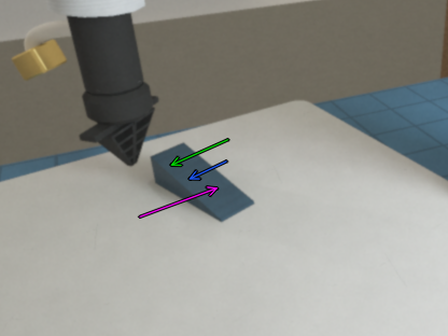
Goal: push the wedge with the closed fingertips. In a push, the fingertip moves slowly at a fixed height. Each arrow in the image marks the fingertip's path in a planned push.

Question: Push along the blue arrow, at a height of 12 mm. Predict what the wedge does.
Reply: It slides along with almost no turn.

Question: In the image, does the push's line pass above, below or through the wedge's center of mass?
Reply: Through it

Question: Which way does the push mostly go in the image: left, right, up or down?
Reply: left

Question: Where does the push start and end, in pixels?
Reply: From [226, 161] to [190, 178]
